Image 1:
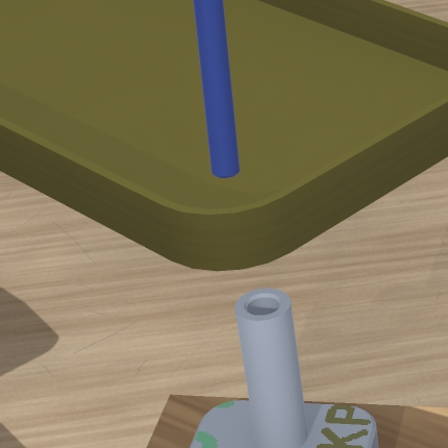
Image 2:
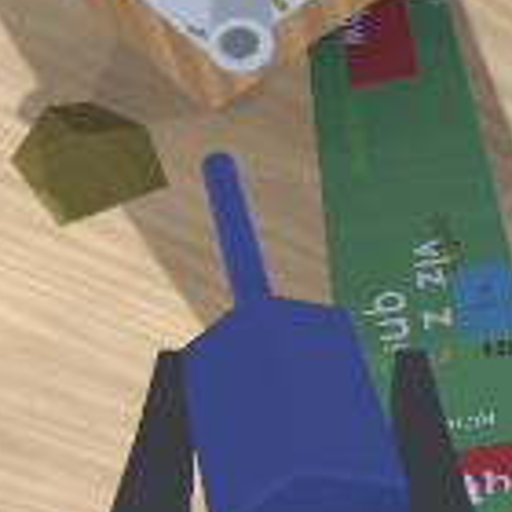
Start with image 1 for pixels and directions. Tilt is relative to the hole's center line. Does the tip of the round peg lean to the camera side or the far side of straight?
It leans to the camera side, by 10.8°.

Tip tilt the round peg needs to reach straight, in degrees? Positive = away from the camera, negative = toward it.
+10.8°

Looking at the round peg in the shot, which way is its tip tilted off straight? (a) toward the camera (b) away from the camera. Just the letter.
a

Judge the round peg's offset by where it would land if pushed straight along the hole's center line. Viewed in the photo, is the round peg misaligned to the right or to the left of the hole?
Left

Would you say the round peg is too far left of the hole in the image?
Yes

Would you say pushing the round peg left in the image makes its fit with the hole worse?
Yes

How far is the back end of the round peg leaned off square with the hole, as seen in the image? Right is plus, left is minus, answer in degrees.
2.5°

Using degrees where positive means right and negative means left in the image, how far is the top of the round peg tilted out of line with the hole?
2.5°

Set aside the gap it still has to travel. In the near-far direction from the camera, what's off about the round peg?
It's too near the camera.
